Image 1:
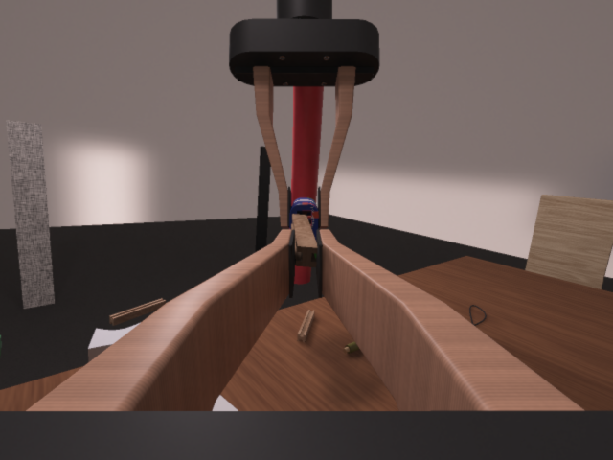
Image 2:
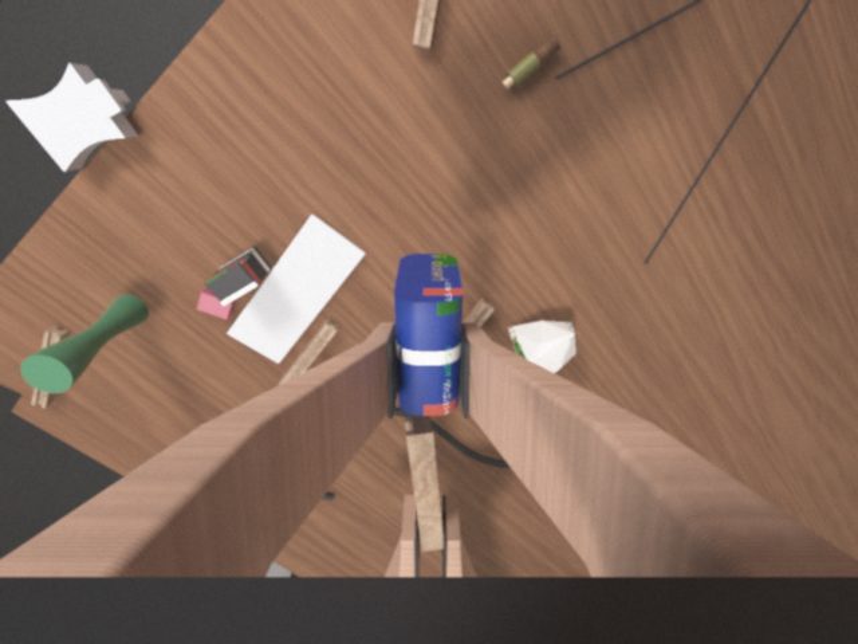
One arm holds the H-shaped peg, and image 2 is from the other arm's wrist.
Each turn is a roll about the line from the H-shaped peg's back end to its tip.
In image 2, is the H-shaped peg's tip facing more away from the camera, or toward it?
toward

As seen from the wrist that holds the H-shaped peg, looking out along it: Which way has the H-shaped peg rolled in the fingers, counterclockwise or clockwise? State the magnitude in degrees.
6.3° clockwise

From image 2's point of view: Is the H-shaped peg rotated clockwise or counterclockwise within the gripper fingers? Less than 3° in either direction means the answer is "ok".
counterclockwise

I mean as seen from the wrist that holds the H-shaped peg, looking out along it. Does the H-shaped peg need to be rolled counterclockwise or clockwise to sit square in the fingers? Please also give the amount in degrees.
6.3° counterclockwise
